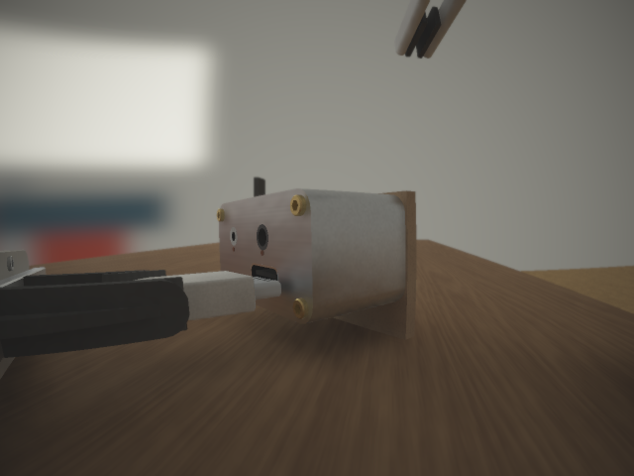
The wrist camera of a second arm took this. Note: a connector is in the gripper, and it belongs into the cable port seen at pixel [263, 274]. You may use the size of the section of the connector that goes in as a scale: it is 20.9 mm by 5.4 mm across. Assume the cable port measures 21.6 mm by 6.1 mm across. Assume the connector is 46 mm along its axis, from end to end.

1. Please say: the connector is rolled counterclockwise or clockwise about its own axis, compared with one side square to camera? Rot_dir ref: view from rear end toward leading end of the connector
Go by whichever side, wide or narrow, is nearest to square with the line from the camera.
Clockwise

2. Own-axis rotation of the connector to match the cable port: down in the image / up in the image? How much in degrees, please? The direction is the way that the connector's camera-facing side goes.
2 degrees down

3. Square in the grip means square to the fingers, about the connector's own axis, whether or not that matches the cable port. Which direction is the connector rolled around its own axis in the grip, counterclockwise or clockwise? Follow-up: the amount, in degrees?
0 degrees

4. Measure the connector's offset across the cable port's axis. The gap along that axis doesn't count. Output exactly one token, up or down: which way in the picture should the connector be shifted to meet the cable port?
up

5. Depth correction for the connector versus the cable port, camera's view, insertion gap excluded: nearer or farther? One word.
farther

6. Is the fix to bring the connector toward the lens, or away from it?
Away from the lens, 6 mm.
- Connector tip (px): (267, 285)
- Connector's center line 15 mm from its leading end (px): (228, 290)
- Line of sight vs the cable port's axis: 63 degrees
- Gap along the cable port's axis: 2 mm
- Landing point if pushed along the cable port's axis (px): (272, 285)
